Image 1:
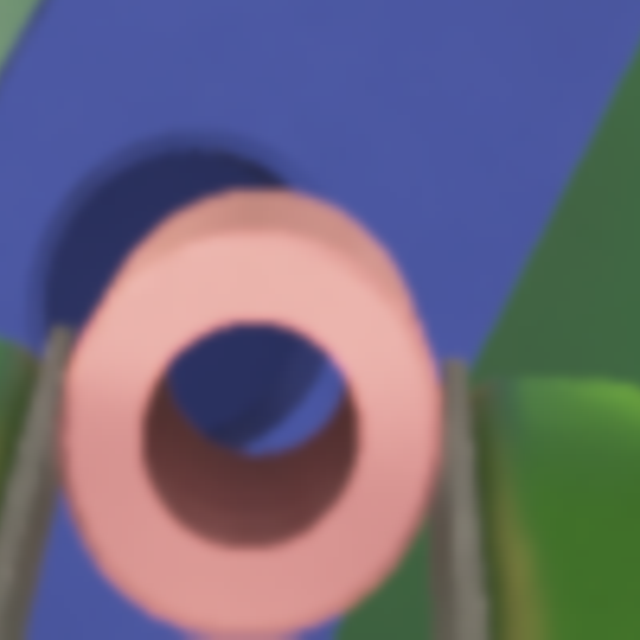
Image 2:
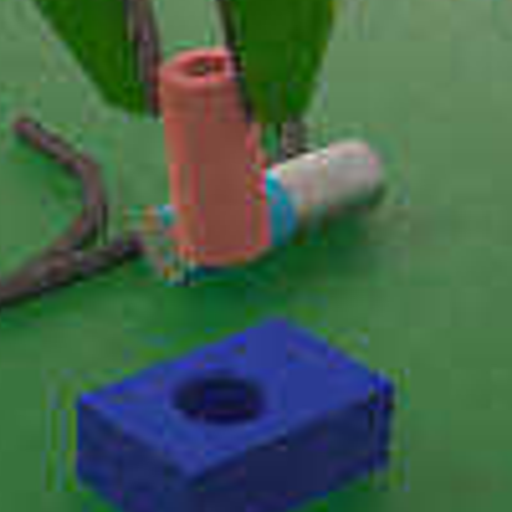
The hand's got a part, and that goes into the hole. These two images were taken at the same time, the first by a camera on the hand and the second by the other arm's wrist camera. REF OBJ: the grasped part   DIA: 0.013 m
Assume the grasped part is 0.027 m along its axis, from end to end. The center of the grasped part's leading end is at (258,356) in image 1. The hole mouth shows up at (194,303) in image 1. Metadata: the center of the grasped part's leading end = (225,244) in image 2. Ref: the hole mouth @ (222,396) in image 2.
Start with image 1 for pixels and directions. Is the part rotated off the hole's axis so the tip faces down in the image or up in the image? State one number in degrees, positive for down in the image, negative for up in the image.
-2

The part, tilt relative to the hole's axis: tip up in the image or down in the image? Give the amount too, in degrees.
up, 2°

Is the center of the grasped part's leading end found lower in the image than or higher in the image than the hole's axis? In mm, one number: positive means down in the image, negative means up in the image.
0.9

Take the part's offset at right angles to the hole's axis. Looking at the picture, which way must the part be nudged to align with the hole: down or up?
Up

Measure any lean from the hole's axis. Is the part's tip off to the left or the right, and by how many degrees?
The right, 7°

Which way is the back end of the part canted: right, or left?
It's canted left.
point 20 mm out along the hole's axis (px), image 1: (242,325)
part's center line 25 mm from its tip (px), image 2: (206,79)
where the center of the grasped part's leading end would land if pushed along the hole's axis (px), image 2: (219,399)
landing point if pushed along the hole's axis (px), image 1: (194,324)

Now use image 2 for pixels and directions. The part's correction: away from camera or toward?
Away from the camera.

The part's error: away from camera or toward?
Toward the camera.
